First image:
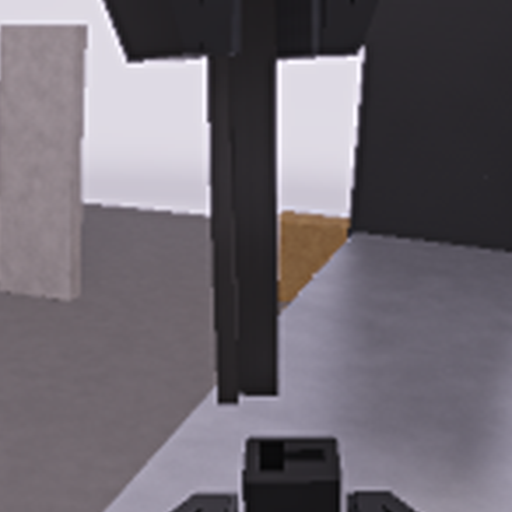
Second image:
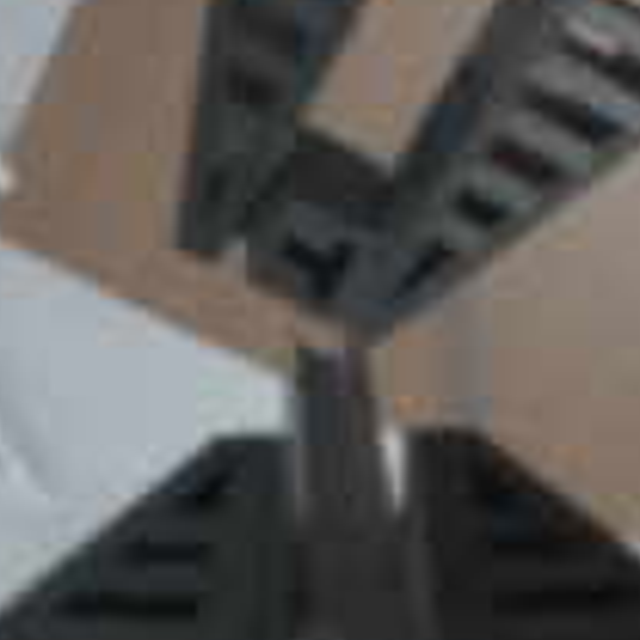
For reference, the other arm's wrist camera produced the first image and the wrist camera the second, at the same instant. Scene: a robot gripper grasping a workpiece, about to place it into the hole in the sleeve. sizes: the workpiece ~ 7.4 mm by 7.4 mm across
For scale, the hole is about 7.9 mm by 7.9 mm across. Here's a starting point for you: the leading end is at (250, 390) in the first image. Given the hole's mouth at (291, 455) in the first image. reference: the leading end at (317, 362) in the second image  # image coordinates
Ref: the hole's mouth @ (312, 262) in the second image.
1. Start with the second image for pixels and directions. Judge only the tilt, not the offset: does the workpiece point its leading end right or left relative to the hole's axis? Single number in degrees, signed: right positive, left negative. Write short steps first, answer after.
Leading end at (317, 362)
50 mm back along its center line: (342, 587)
If it were straight, that would be at (320, 624)
The difference has a component of 21.9 px right
At about 13.57 px/mm, that's 21.9 / 13.57 = 1.6 mm
Its rear end leans asin(1.6 / 50) = 2° that way, so its leading end points left
So: -2
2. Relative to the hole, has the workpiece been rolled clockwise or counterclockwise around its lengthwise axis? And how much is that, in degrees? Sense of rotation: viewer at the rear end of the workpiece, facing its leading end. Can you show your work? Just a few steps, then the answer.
Across its leading end, its midline runs from (287, 346) to (348, 378)
Matched to the hole, that would run from (287, 346) to (348, 377)
So it's rolled about 1° clockwise
So: Clockwise, 1 deg
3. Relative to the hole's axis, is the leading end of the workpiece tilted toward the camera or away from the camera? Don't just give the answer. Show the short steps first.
If it were straight, the workpiece would be seen about 24° from end-on
It's seen about 20° from end-on
Its rear end leans 24 - 20 = 4° toward the camera, so its leading end points away from the camera
So: Away
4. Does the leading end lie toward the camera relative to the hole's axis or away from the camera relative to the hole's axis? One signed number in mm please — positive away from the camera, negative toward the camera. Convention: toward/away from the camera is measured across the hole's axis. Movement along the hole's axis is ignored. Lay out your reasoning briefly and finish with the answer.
The second image: leading end at (317, 362), hole at (312, 262)
The first image: leading end at (250, 390), hole at (291, 455)
Let g be the gap along the axis, d the offset away from the second image's camera, and s the offset to the right in the second image
s ≈ 0.6 mm
In the second image it looks 10.7 mm out along the axis: 0.33 g + 0.94 d - 0.01 s = 10.7
In the first image it looks 8.1 mm out along the axis: 0.89 g + 0.4 d - 0.22 s = 8.1
Solving: g = 4.9 mm, d = 9.7 mm
So: 9.7
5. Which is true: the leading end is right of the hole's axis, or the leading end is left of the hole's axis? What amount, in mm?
Right, 0.6 mm
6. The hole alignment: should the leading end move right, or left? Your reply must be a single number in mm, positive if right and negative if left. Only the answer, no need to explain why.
-0.6
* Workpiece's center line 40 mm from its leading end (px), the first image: (243, 65)
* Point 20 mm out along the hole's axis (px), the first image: (290, 293)
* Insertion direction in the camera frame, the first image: [0.01, 0.95, 0.30]
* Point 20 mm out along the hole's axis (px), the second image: (312, 332)
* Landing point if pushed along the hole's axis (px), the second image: (317, 344)
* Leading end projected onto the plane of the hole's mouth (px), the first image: (251, 426)
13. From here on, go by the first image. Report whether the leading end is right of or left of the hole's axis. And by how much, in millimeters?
Left, 4.9 mm
